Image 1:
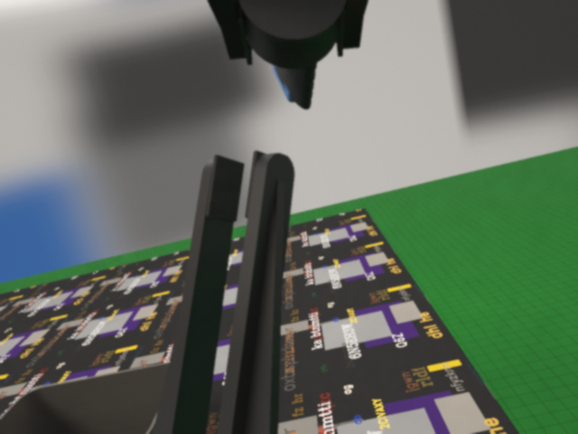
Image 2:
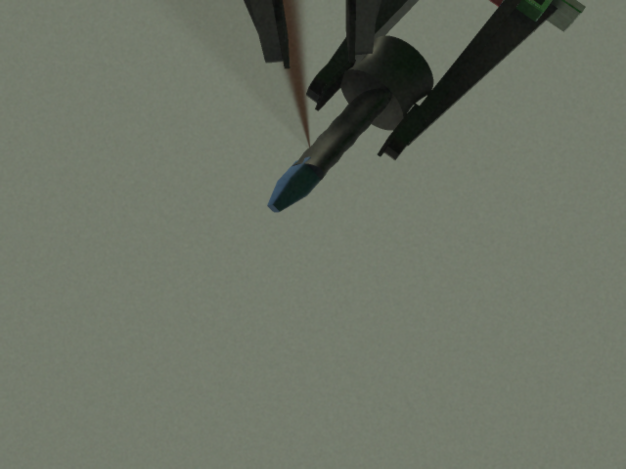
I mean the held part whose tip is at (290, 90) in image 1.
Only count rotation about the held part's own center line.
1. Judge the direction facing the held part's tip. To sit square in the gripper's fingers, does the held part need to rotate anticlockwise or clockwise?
anticlockwise
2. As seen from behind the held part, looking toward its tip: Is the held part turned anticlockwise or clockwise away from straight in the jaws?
anticlockwise
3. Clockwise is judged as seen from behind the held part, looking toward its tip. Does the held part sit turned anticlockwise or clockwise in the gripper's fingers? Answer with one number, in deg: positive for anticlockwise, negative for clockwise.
21
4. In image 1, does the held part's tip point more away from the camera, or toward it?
away
